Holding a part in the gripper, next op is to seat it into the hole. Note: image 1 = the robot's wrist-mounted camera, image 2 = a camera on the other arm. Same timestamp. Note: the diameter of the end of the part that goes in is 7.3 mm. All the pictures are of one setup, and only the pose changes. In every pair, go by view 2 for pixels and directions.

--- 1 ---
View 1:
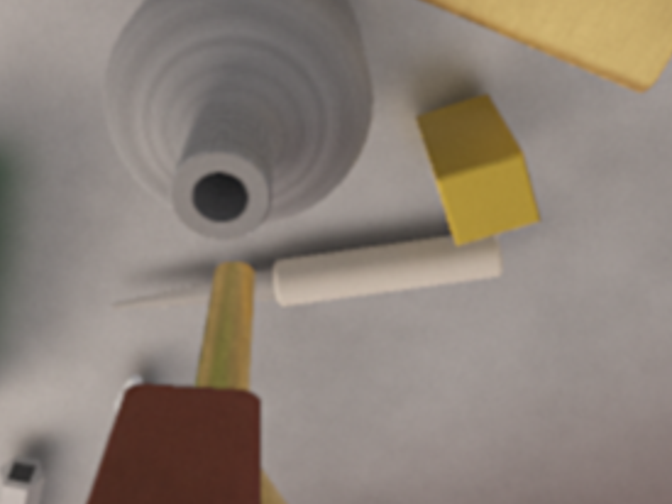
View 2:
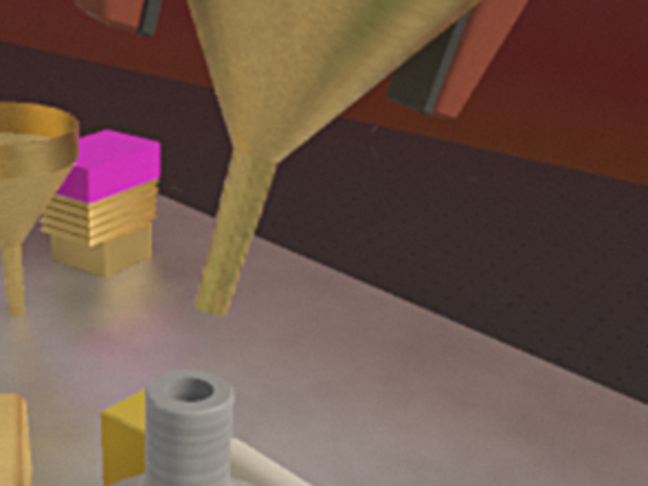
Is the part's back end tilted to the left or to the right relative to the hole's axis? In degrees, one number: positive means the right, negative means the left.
14

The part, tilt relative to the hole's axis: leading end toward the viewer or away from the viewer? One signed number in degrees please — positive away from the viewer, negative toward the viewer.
-7
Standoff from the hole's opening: 13 mm

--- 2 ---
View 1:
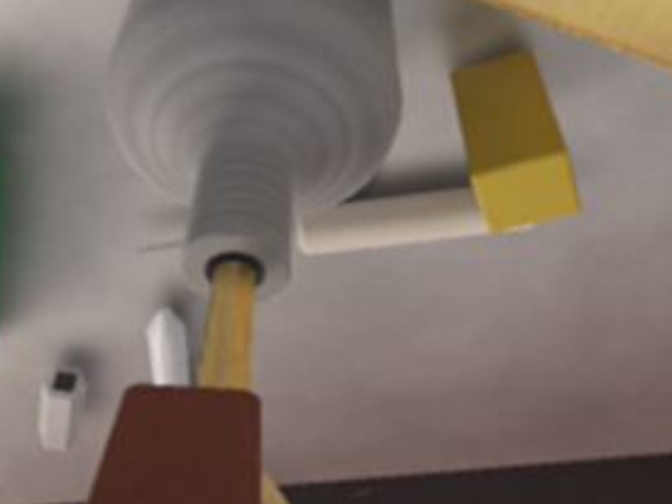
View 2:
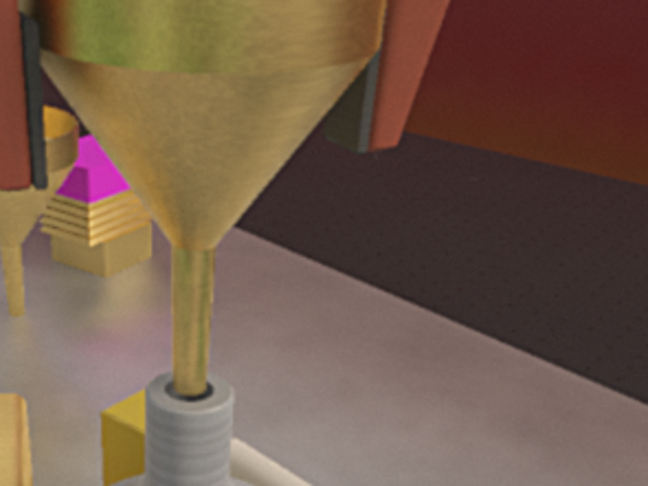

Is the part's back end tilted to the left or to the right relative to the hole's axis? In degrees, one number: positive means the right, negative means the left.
0

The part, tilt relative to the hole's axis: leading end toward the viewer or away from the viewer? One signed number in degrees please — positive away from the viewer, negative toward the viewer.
0
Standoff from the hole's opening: 1 mm

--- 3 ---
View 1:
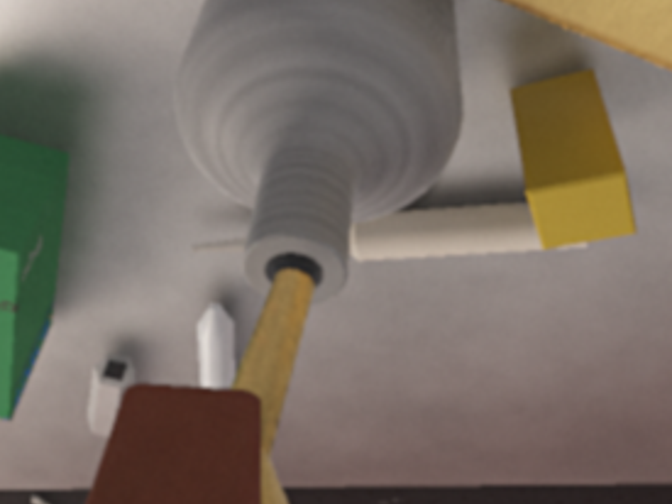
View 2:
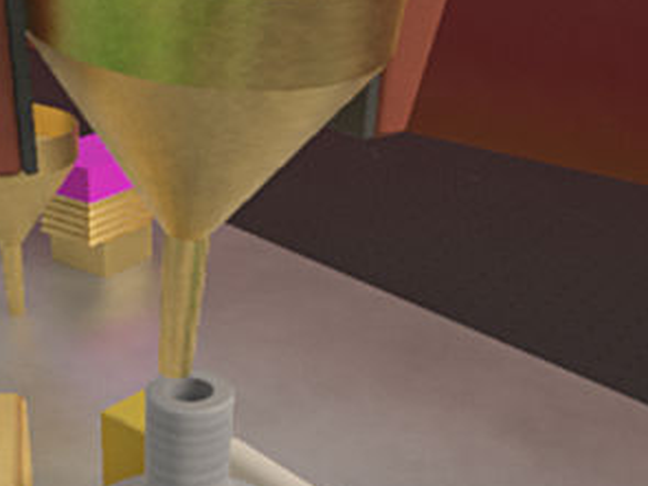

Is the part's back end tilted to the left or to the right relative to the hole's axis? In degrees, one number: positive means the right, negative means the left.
3

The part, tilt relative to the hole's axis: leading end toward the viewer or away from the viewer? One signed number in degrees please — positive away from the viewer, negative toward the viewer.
7
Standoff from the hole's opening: 4 mm

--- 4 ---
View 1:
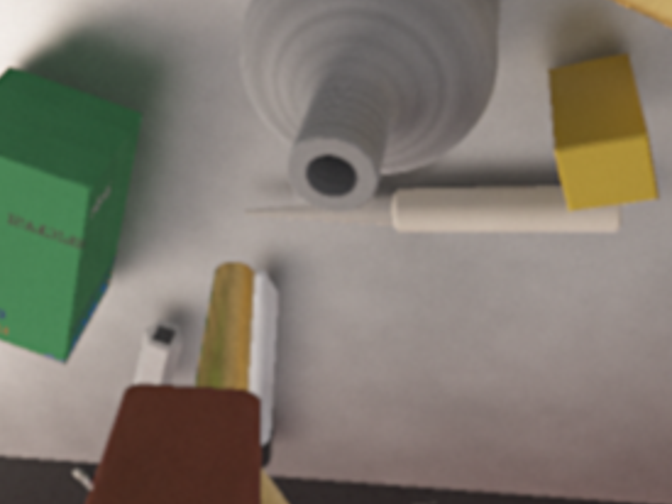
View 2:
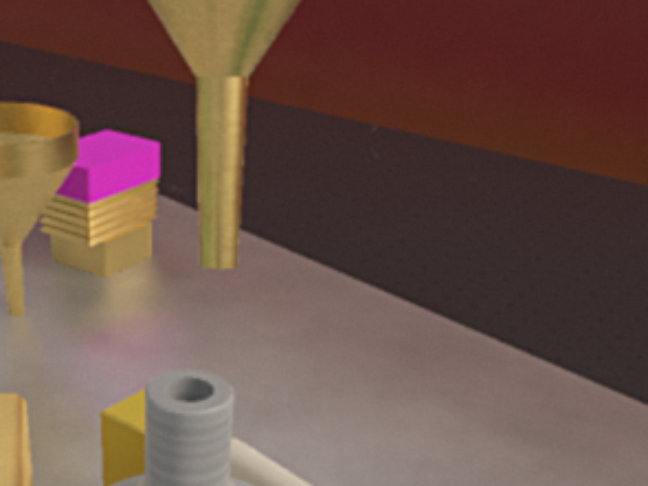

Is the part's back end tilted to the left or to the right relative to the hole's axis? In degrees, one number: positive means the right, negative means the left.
-1

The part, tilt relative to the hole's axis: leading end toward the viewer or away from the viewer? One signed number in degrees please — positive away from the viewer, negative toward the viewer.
-12
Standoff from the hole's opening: 26 mm

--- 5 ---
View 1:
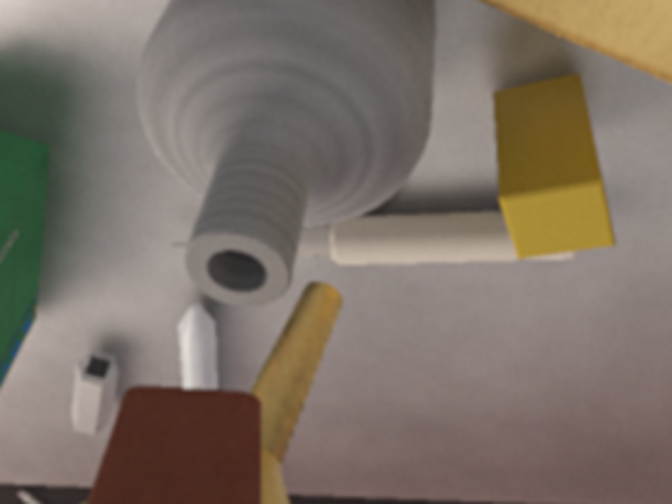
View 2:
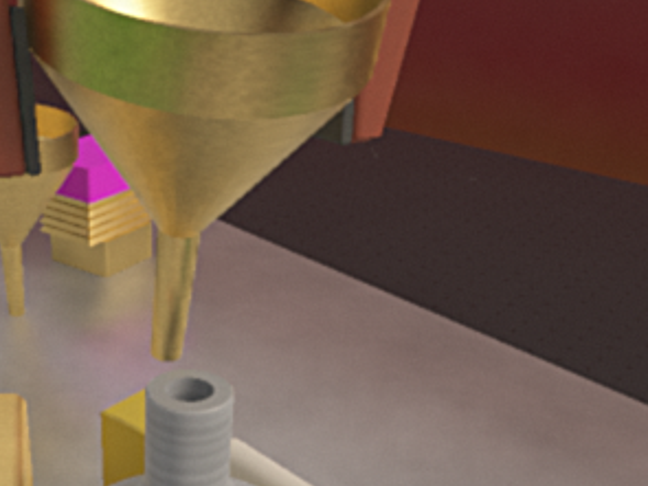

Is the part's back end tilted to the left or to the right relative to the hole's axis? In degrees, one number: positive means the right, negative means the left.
4

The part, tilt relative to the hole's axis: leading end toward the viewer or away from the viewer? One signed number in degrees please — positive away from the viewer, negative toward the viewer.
11
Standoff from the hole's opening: 1 mm

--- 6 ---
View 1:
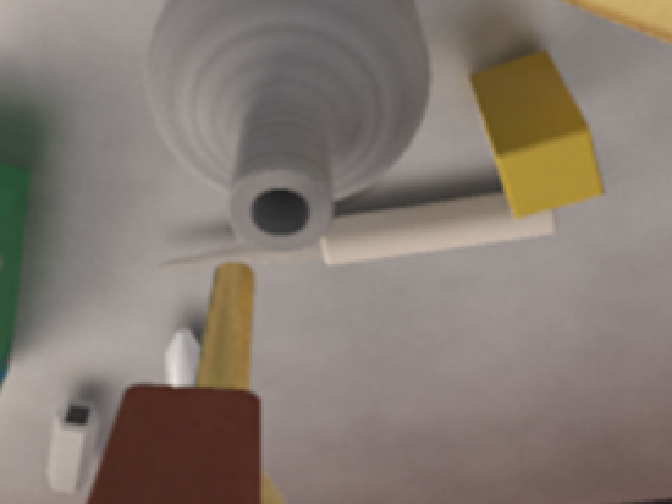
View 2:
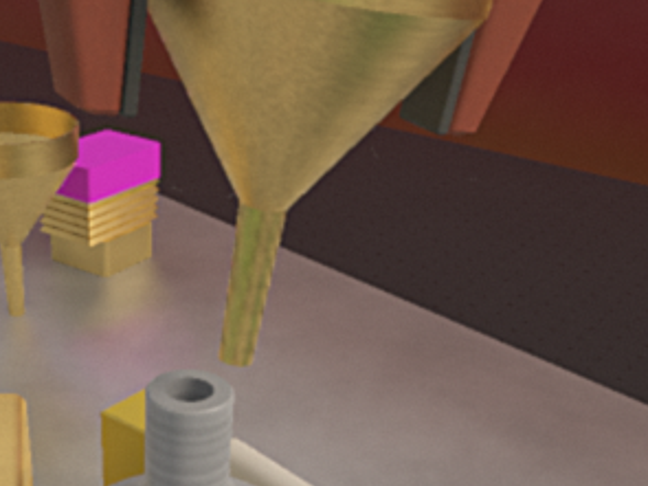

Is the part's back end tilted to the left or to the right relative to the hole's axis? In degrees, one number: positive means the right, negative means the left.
7

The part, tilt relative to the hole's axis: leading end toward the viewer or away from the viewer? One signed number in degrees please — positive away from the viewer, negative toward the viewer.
-3
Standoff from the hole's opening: 8 mm
